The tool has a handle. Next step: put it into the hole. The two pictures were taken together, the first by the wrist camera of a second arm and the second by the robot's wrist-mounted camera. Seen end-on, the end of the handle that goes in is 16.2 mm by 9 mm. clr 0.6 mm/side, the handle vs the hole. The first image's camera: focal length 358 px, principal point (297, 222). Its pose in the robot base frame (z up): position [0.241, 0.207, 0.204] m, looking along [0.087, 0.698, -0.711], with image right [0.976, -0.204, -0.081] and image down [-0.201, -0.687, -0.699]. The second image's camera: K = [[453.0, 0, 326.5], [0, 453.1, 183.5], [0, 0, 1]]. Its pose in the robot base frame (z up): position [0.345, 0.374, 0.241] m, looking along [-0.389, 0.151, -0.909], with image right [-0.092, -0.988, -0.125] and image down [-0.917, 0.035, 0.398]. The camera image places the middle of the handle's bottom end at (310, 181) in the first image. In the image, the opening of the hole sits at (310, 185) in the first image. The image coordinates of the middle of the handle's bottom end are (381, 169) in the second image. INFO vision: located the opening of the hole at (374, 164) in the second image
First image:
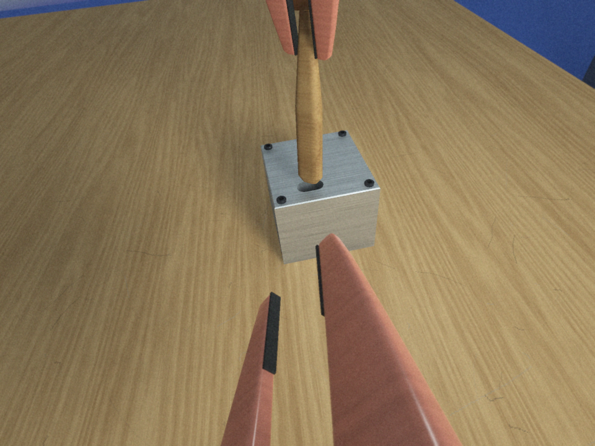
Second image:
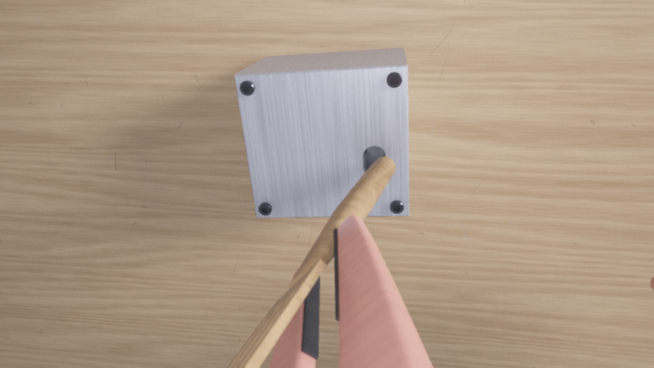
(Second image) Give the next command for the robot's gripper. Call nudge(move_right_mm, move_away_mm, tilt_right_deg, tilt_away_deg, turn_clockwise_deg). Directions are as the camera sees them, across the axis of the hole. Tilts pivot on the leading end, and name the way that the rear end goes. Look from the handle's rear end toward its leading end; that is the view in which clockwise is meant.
nudge(-3.0, 0.2, 11, 3, -43)
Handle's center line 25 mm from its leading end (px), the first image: (309, 143)
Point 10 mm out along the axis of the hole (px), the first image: (309, 173)
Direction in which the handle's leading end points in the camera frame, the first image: [0.04, 0.83, 0.56]
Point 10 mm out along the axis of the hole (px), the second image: (373, 173)
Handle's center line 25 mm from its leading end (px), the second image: (367, 189)
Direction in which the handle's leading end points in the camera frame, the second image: [0.32, -0.33, 0.89]
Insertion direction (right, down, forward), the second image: [0.12, -0.40, 0.91]
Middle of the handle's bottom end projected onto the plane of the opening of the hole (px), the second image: (381, 164)
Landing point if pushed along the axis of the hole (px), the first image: (311, 188)
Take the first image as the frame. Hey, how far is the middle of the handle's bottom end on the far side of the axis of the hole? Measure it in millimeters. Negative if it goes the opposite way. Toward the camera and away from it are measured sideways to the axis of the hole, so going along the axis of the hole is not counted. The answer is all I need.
-2.9
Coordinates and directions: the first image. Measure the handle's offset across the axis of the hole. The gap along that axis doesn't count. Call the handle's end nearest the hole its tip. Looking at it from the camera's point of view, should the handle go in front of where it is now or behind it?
behind
